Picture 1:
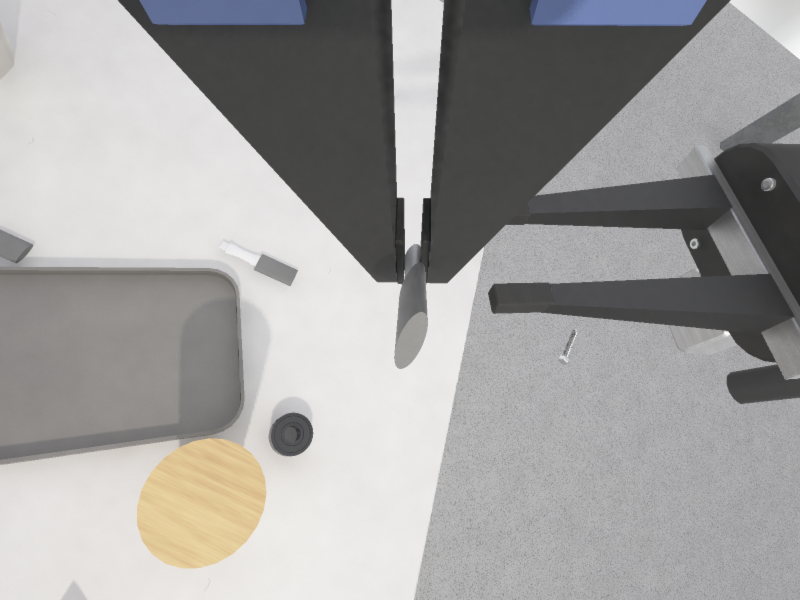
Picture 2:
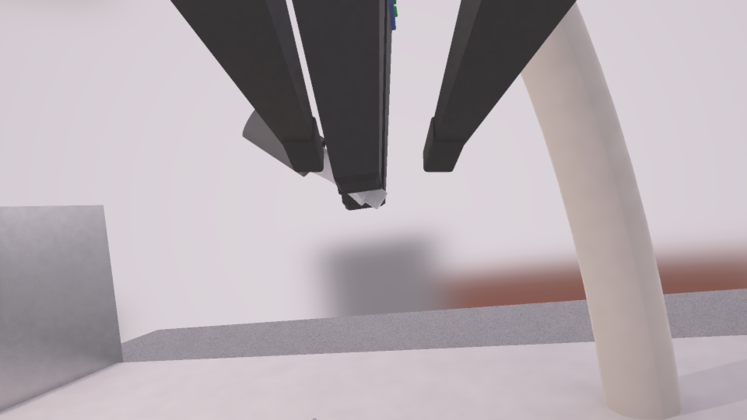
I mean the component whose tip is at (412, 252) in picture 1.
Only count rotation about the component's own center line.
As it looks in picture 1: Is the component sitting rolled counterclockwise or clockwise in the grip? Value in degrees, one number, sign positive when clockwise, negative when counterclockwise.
19
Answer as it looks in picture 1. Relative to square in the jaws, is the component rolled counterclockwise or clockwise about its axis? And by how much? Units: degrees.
clockwise, 19°
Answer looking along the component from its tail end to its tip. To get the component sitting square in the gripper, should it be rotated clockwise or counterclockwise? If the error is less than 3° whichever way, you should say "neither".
counterclockwise
